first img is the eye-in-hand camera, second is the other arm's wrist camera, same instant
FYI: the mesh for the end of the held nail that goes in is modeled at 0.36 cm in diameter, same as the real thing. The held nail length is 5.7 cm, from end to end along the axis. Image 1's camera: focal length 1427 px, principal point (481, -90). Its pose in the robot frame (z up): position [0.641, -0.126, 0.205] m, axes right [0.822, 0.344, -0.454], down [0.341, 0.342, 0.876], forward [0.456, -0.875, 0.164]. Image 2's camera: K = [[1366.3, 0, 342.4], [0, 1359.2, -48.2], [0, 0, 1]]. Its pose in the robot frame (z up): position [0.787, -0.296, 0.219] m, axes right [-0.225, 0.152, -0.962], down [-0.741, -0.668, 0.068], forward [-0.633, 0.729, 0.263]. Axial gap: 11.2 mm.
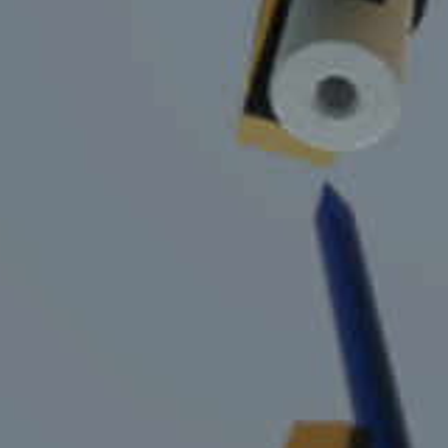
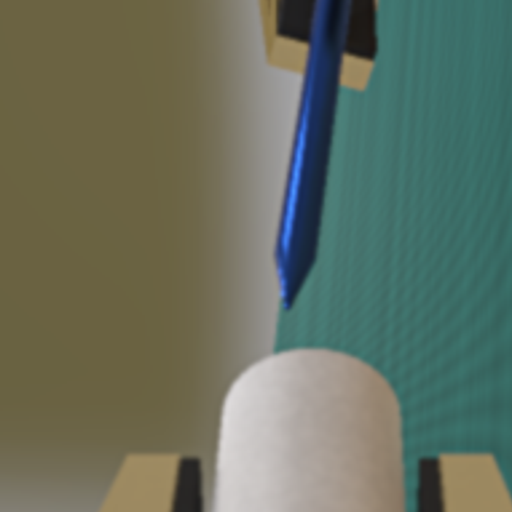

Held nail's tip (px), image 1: (326, 184)
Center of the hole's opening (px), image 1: (335, 96)
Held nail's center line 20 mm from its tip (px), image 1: (358, 327)
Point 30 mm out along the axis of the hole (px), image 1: (295, 299)
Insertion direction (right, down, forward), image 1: [0.01, -0.41, 0.91]
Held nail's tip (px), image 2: (287, 308)
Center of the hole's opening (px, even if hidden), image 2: (311, 415)
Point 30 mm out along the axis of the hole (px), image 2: (318, 189)
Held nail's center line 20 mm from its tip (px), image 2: (313, 137)
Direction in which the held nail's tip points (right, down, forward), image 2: [-0.09, 0.59, -0.81]
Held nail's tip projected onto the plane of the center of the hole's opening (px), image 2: (281, 405)
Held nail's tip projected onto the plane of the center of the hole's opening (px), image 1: (339, 117)
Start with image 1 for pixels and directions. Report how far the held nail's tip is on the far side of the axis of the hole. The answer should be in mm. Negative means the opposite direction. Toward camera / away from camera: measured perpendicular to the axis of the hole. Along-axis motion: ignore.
2.3
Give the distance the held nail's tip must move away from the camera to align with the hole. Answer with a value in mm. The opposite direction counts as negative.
-2.3
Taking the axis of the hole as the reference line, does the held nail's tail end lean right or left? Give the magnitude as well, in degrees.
13° right
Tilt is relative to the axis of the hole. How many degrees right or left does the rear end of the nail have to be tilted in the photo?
13° left.
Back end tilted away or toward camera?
toward
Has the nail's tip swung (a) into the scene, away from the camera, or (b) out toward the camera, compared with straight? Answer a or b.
a
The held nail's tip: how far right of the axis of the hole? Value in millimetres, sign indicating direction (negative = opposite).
0.7
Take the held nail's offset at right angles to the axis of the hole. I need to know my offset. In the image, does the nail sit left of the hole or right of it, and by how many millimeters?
Right of it, 0.7 mm
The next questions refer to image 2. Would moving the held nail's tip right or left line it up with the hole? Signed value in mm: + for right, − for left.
2.2
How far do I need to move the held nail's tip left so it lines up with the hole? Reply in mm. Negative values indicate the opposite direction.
-2.2
